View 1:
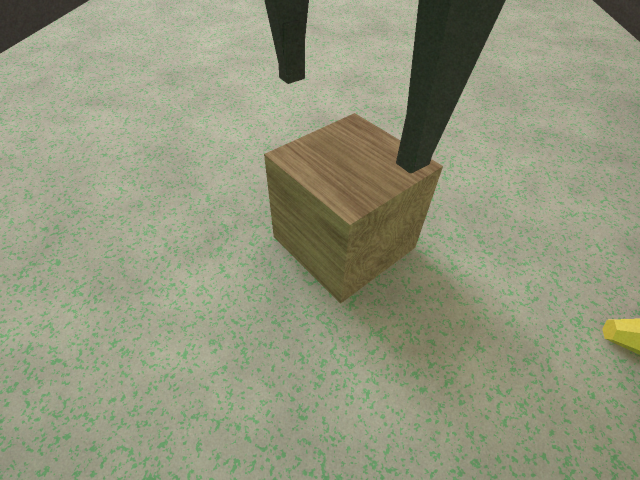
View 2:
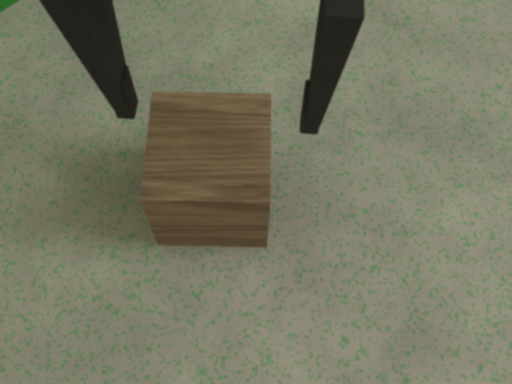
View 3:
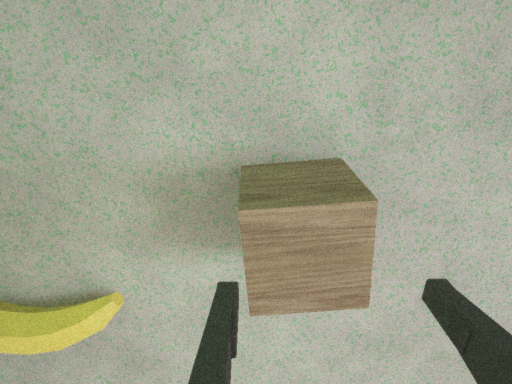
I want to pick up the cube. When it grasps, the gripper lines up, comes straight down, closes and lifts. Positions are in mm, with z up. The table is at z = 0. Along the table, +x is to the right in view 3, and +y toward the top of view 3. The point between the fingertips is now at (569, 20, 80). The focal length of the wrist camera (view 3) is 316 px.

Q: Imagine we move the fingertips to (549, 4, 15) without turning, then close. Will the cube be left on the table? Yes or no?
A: Yes
